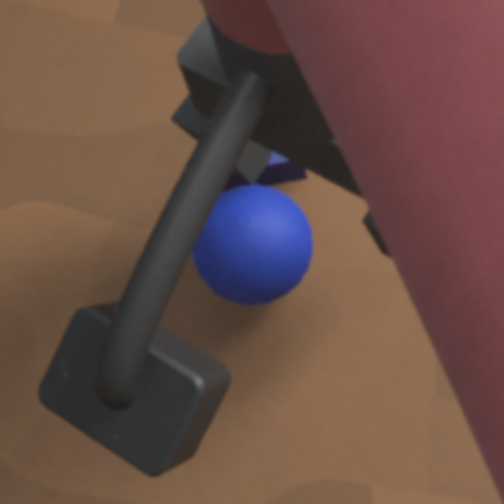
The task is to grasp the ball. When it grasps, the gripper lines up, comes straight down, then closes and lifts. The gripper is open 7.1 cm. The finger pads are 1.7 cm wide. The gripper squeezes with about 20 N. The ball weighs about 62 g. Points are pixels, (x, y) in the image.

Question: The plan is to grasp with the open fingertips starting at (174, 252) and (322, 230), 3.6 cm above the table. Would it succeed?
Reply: Yes.
